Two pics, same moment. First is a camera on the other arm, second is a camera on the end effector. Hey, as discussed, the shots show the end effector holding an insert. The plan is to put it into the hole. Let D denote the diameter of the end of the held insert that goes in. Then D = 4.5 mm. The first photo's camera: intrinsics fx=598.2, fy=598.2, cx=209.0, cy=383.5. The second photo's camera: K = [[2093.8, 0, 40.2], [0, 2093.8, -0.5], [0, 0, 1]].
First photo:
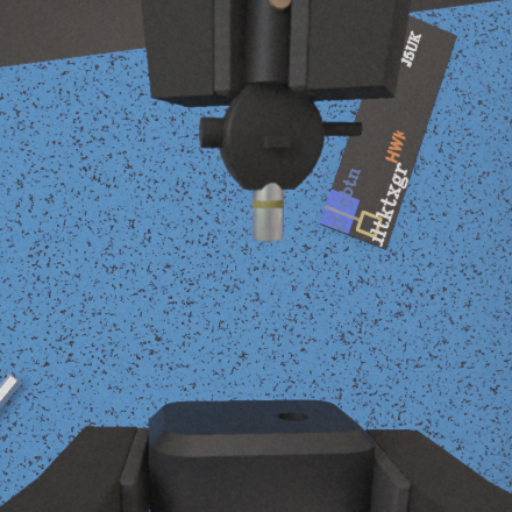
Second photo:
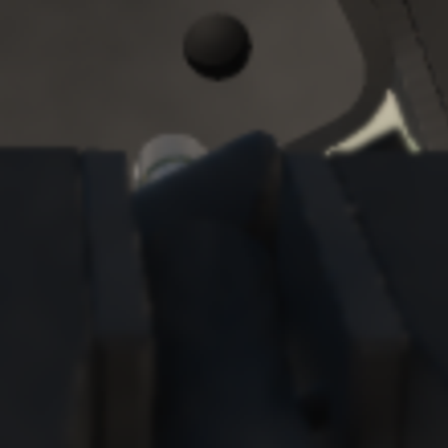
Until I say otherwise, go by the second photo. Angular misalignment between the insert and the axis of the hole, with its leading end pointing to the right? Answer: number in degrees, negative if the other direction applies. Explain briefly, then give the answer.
Leading end at (173, 169)
30 mm back along its center line: (217, 382)
If it were straight, that would be at (201, 311)
The difference has a component of 16.5 px to the right
At about 22.69 px/mm, that's 16.5 / 22.69 = 0.7 mm
Its back end leans asin(0.7 / 30) = 1° that way, so its leading end points to the left
Final answer: -1

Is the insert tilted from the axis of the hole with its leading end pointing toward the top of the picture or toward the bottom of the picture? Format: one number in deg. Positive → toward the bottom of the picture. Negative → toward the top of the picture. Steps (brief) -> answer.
Leading end at (173, 169)
30 mm back along its center line: (217, 382)
If it were straight, that would be at (201, 311)
The difference has a component of 72.0 px toward the bottom of the picture
At about 21.99 px/mm, that's 72.0 / 21.99 = 3.3 mm
Its back end leans asin(3.3 / 30) = 6° that way, so its leading end points toward the top of the picture
Final answer: -6

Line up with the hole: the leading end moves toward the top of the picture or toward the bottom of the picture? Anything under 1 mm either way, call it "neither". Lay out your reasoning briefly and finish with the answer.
Leading end at (173, 169), hole at (217, 47)
Gap along the axis ≈ 26.7 mm
Pushed straight in, it lands at (157, 90)
Its miss has a component of 43.6 px toward the bottom of the picture
Scale that way ≈ 13.96 px/mm
Offset = 43.6 / 13.96 = 3.1 mm
Final answer: Up

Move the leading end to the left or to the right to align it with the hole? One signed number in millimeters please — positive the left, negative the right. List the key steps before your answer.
Leading end at (173, 169), hole at (217, 47)
Gap along the axis ≈ 26.7 mm
Pushed straight in, it lands at (157, 90)
Its miss has a component of 59.8 px to the left
Scale that way ≈ 14.16 px/mm
Offset = 59.8 / 14.16 = 4.2 mm
Final answer: -4.2
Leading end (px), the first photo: (267, 239)
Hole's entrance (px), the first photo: (292, 416)
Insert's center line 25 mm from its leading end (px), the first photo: (272, 42)
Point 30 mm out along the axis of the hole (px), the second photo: (251, 127)
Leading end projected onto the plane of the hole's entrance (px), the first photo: (261, 418)
